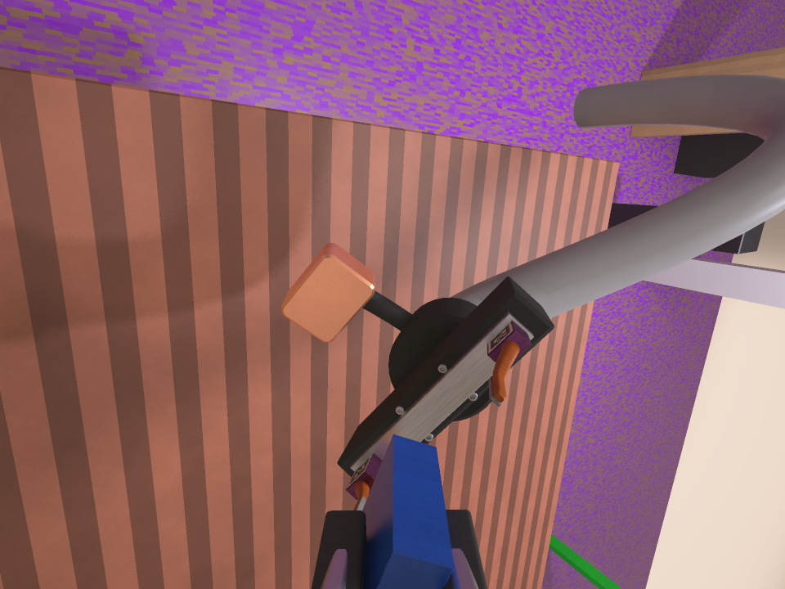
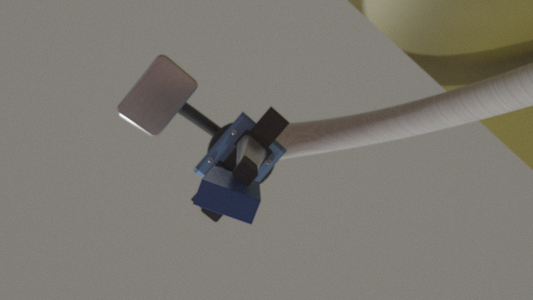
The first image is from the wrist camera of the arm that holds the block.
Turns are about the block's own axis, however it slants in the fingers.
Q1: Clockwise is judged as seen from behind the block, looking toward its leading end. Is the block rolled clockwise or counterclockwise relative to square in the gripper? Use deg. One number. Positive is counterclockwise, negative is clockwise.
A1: -19.9
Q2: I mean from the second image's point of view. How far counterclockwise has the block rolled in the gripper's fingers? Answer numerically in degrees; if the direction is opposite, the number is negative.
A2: 19.9
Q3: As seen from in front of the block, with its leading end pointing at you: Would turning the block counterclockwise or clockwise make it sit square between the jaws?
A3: clockwise
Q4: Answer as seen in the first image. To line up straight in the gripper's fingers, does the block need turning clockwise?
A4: no
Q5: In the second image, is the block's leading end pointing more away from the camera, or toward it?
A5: toward
